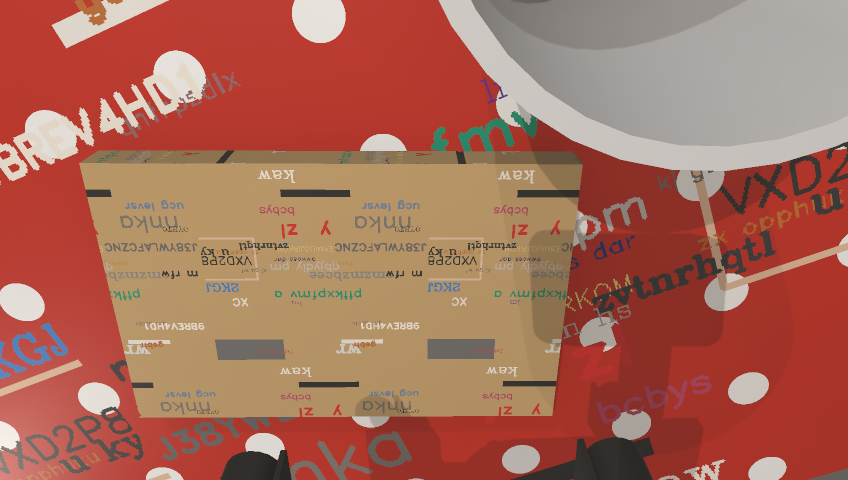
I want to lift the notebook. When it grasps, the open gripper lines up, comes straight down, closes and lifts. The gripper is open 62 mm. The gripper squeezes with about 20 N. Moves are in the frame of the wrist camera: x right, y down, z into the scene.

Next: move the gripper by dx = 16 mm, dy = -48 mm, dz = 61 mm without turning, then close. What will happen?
A finger hits the notebook on the way in.

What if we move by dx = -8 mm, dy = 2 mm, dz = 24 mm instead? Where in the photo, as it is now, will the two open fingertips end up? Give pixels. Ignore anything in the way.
[281, 454] and [522, 445]

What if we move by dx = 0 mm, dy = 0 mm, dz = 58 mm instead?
[331, 408] and [529, 400]
